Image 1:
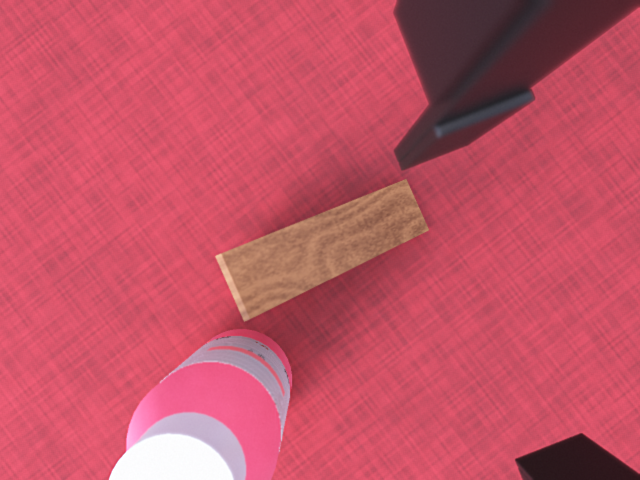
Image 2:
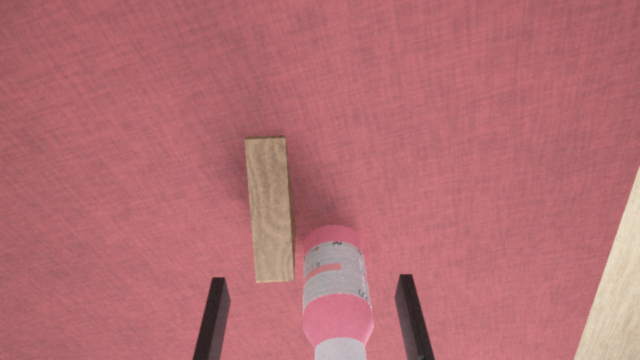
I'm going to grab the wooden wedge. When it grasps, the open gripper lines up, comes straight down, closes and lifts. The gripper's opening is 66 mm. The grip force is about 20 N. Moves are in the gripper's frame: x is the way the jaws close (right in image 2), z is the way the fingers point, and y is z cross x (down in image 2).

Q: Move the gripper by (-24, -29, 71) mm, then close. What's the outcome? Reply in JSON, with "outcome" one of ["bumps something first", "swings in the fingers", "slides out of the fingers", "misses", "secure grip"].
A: {"outcome": "misses"}

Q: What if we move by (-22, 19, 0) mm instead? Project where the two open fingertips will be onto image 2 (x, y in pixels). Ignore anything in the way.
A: (182, 317) and (338, 313)

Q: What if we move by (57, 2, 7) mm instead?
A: (369, 274) and (527, 271)

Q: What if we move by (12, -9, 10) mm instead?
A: (259, 254) and (424, 251)

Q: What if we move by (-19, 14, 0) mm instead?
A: (187, 309) and (346, 306)

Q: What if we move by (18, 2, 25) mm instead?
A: (278, 242) and (425, 240)

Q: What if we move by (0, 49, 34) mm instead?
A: (252, 289) and (372, 287)

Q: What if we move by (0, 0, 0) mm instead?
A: (228, 289) and (396, 286)

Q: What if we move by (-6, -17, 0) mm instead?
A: (205, 260) and (388, 257)
